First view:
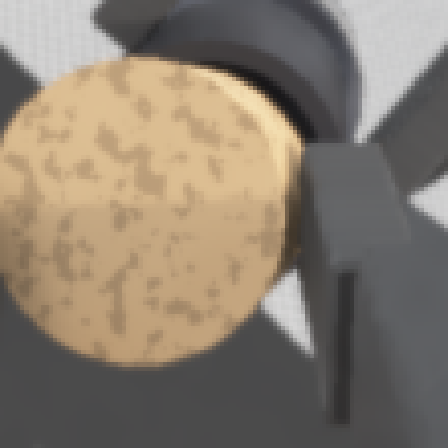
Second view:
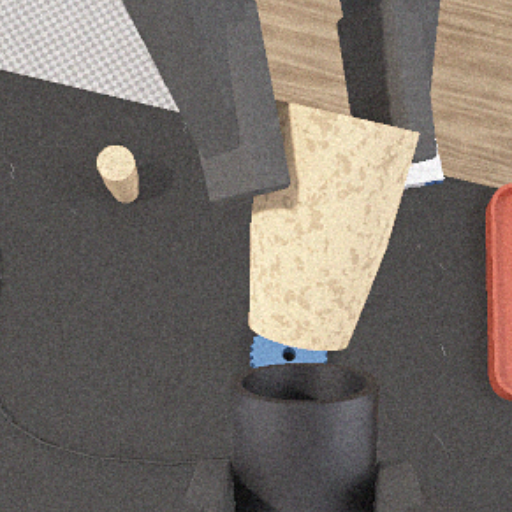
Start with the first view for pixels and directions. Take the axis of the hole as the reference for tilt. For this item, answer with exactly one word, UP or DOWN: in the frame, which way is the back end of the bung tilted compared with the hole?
UP
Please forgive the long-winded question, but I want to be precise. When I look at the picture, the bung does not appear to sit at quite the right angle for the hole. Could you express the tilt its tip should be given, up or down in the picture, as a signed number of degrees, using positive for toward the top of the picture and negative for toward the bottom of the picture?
+9°
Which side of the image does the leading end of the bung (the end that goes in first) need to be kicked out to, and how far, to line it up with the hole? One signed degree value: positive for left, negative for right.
7°
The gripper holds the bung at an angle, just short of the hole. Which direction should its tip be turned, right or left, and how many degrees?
Left, 7 degrees
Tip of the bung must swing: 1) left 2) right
1
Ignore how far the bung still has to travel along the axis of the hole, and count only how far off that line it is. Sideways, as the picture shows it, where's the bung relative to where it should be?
Too far right
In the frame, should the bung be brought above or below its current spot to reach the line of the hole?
Below
